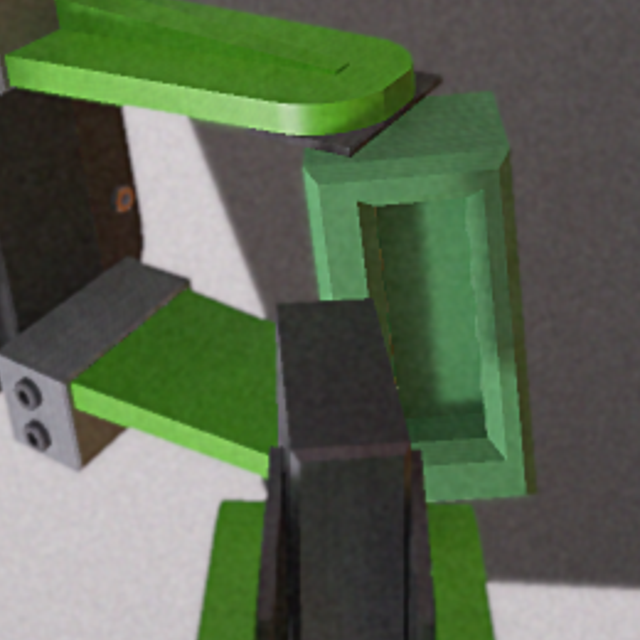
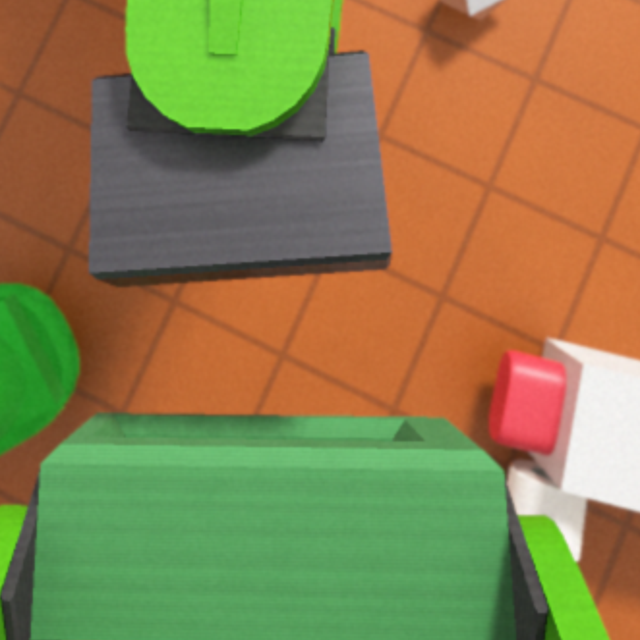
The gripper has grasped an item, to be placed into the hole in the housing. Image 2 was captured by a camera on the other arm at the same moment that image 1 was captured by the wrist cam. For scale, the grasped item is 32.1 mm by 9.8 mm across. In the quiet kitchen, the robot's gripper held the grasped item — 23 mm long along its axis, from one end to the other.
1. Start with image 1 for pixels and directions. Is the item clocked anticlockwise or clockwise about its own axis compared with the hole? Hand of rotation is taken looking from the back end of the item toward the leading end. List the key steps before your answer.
Across its leading end, its midline runs from (284, 442) to (366, 437)
Matched to the hole, that would run from (284, 446) to (365, 433)
So it's rolled about 6° clockwise
Answer: clockwise
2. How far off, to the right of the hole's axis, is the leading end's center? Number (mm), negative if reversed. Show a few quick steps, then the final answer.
Leading end at (325, 439), hole at (434, 334)
Gap along the axis ≈ 17.5 mm
Pushed straight in, it lands at (328, 333)
Its miss has a component of 105.7 px to the left
Scale that way ≈ 8.45 px/mm
Offset = 105.7 / 8.45 = 12.5 mm
Answer: -12.5
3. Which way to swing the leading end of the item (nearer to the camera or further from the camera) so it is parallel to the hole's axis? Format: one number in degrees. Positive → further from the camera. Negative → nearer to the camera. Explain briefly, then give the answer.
If it were straight, the item would be seen about 40° from end-on
It's seen about 37° from end-on
Its back end leans 40 - 37 = 3° nearer to the camera, so its leading end points further from the camera
Answer: -3
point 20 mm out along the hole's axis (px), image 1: (449, 459)
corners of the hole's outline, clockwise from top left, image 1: (375, 214), (467, 206), (490, 448), (402, 454)
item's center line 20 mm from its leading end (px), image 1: (347, 593)
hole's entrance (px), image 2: (257, 427)
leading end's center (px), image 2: (243, 274)
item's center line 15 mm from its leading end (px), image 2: (237, 142)
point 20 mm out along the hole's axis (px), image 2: (256, 252)
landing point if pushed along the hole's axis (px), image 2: (243, 448)
